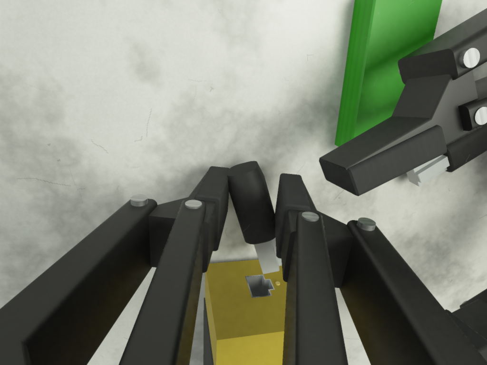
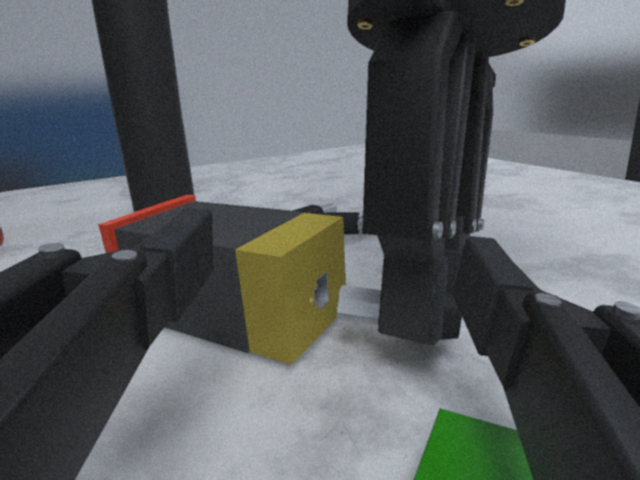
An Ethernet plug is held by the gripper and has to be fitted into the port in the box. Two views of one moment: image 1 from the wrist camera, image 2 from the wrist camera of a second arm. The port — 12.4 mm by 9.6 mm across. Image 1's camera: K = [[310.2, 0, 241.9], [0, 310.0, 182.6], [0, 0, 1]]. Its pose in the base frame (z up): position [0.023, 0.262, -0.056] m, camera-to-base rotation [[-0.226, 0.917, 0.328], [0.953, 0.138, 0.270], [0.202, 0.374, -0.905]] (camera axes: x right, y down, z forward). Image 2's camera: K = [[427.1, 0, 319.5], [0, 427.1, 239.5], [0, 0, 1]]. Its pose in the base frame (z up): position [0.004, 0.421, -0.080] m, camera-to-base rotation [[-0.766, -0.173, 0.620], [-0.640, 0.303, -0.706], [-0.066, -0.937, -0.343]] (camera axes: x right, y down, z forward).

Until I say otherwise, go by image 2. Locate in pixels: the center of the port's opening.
(322, 290)
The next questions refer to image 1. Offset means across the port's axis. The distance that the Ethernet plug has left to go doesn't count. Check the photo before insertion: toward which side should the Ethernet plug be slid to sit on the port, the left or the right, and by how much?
The left, 5 mm
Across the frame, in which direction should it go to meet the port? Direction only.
left
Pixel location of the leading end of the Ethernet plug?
(271, 264)
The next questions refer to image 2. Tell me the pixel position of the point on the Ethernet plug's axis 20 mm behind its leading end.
(394, 309)
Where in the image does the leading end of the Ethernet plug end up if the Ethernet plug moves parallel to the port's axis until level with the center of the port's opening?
(316, 297)
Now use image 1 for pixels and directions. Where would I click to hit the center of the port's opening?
(257, 285)
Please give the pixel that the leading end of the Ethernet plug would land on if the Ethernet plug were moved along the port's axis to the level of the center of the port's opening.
(269, 284)
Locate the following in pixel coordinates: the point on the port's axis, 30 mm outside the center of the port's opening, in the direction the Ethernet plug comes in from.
(263, 222)
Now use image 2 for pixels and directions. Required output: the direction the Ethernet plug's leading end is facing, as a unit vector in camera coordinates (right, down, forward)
[-0.98, -0.11, 0.17]
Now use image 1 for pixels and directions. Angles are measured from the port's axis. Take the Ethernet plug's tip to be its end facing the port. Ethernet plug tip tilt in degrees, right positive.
19
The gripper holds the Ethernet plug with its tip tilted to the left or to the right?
The tip is tilted to the right.
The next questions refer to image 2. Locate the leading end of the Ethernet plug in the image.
(339, 302)
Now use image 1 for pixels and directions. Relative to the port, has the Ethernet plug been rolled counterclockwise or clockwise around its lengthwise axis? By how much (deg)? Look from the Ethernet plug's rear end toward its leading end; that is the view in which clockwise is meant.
16° clockwise
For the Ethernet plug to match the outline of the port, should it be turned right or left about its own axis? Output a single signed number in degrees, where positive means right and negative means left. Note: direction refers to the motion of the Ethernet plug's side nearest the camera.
16
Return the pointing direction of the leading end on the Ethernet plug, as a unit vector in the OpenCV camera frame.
[0.28, 0.91, 0.32]
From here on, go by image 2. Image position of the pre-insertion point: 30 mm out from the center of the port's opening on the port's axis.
(395, 305)
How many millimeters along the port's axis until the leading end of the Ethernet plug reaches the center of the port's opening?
10 mm
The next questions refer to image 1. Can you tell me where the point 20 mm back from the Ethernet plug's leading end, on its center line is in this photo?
(258, 222)
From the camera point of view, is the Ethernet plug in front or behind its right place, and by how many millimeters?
Behind, 2 mm
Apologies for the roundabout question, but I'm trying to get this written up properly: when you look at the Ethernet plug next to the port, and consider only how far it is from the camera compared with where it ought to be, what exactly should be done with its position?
Move it closer to the camera
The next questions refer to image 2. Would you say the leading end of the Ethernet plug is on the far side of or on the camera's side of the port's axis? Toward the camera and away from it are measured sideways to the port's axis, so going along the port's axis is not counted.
camera's side
